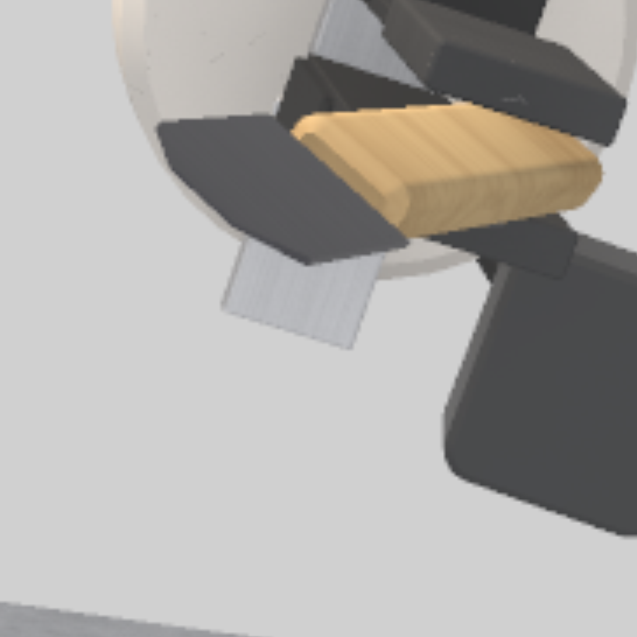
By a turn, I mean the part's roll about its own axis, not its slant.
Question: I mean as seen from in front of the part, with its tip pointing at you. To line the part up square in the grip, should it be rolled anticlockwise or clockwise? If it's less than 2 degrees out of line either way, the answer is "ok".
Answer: anticlockwise
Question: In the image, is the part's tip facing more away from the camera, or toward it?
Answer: toward
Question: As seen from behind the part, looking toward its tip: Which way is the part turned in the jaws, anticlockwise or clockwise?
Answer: anticlockwise
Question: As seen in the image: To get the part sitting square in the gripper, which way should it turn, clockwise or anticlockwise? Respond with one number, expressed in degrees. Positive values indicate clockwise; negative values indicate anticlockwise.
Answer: -19
